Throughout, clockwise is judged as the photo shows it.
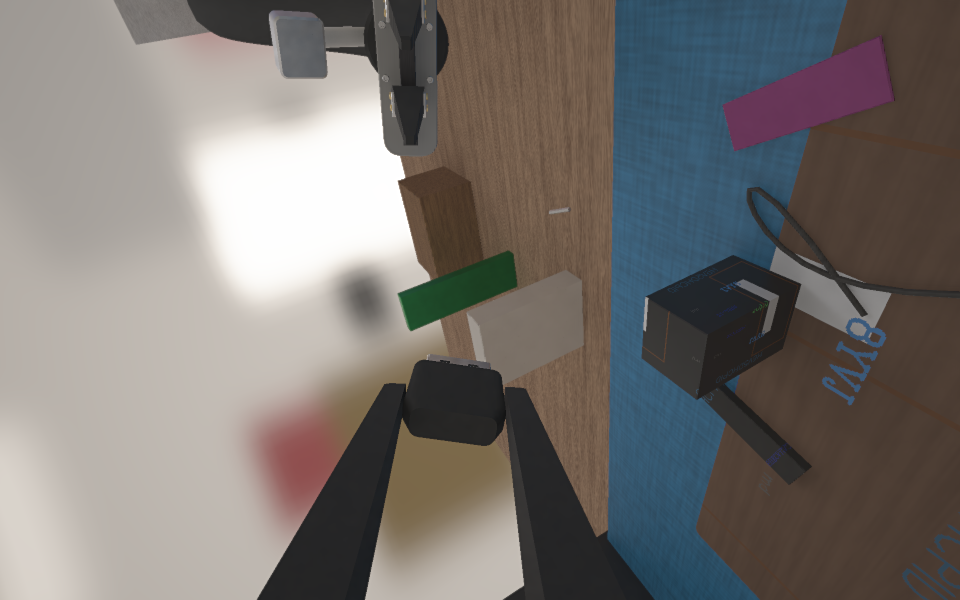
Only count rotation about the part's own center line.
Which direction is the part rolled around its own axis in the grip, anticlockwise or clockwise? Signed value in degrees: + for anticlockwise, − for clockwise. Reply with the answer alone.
-6
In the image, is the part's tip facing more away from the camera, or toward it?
away
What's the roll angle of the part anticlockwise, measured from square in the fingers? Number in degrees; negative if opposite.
-6
